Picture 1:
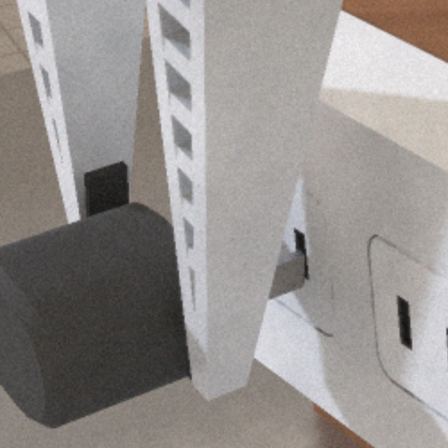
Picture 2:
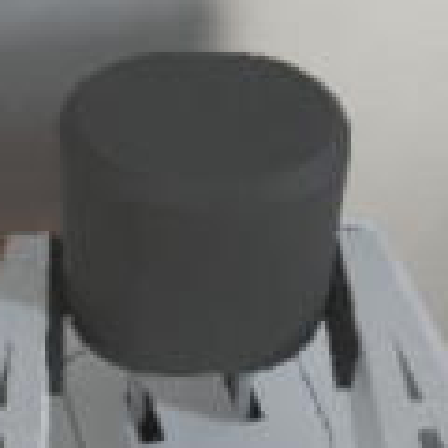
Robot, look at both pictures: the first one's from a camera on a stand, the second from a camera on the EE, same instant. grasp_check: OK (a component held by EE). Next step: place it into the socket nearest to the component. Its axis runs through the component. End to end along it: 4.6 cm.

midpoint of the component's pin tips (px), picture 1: [281, 245]
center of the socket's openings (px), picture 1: [280, 240]
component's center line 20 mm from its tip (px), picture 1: [166, 286]
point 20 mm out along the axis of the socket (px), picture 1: [164, 279]
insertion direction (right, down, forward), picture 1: [0.78, -0.29, 0.55]
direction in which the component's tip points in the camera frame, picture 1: [0.77, -0.31, 0.55]
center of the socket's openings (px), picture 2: [194, 406]
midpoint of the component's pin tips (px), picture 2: [187, 404]
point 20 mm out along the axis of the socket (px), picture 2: [205, 299]
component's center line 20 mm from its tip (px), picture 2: [195, 294]
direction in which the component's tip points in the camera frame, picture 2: [0.04, 0.70, 0.71]
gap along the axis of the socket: 0.3 mm
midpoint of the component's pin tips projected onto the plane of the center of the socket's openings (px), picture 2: [187, 405]
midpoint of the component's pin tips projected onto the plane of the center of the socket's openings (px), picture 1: [283, 244]

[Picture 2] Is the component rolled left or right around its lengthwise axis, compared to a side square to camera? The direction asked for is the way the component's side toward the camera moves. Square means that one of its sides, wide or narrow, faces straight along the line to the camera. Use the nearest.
right

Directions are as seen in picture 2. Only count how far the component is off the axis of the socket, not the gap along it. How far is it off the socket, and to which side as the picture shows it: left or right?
0.9 mm to the left

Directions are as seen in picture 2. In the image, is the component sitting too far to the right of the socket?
No

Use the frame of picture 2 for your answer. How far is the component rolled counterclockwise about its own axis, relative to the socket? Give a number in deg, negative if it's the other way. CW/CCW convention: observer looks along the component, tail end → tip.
-14

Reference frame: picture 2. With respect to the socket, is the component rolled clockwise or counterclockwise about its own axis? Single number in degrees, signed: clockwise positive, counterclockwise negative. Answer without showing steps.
14

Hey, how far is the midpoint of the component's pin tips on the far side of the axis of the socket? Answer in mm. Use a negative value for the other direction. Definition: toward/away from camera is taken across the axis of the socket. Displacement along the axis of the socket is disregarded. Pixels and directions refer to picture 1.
-0.5
